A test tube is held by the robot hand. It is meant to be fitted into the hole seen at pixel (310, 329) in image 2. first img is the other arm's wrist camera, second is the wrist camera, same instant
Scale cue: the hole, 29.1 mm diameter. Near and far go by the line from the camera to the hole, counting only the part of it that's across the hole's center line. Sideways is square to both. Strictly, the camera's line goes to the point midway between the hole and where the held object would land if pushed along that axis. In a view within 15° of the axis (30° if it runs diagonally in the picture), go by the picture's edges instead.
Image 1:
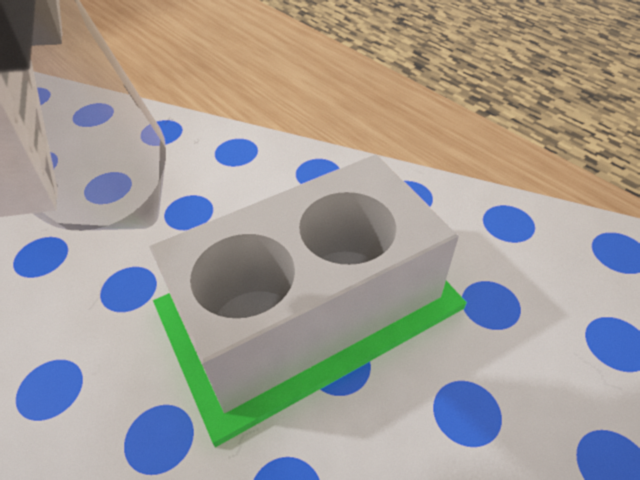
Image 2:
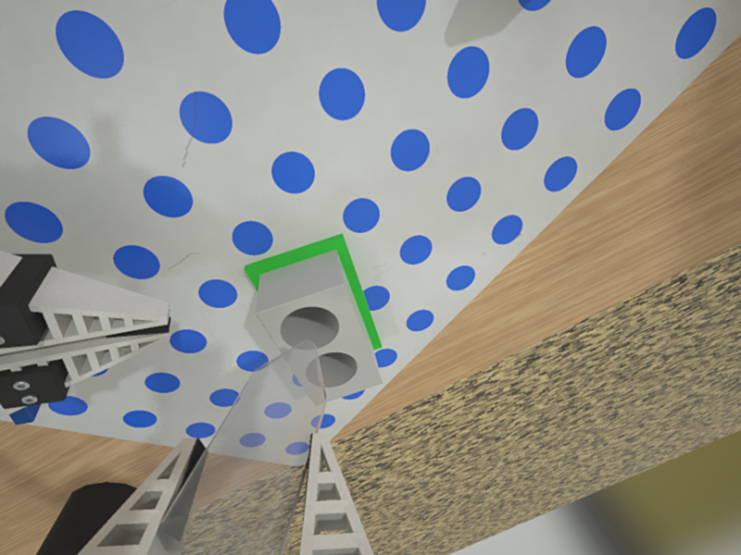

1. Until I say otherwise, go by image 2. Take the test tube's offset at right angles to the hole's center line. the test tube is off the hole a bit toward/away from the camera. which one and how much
toward, 18.3 mm
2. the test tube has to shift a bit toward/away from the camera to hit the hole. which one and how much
away, 18.3 mm
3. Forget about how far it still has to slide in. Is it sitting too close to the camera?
Yes
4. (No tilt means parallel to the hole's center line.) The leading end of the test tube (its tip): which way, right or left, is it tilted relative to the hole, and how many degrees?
Right, 19°
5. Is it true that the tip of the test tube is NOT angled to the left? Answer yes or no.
yes
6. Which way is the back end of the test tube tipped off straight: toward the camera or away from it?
The back end is tipped toward the camera.
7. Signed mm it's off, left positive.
1.4 mm
